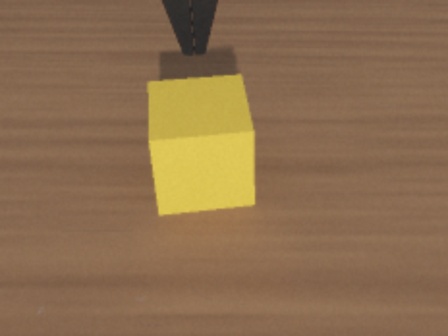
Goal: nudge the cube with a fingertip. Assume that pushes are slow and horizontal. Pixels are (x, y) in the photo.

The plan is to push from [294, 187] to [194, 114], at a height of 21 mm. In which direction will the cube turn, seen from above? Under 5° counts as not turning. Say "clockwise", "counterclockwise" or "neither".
counterclockwise
